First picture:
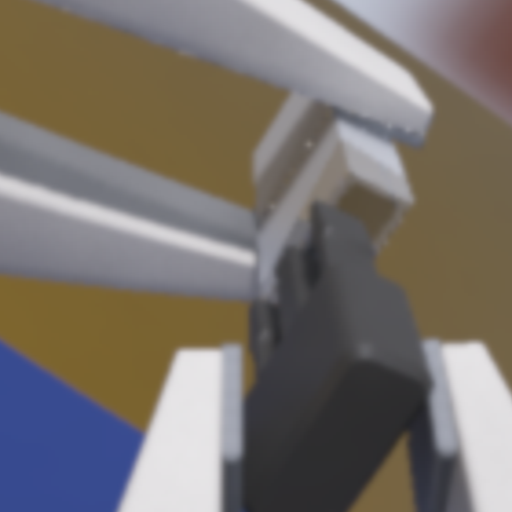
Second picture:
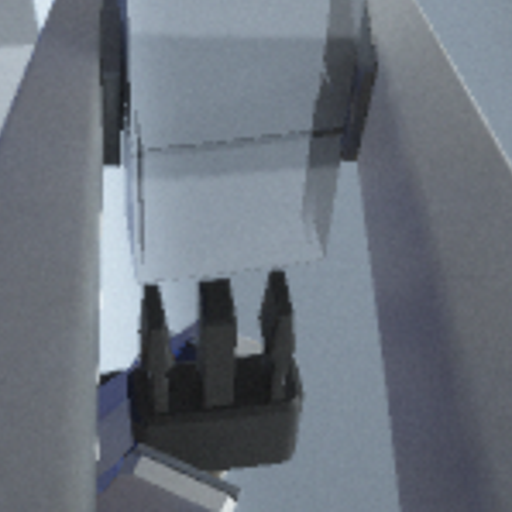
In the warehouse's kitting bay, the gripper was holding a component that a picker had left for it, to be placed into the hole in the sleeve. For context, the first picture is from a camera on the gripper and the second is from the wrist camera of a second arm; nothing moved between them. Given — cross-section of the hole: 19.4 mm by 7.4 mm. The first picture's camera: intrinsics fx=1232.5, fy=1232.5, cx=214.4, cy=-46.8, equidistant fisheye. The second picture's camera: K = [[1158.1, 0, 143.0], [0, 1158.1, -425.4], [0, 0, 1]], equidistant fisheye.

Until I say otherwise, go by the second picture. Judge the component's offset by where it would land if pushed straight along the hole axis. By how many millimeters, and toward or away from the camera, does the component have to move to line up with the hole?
4.6 mm away from the camera.
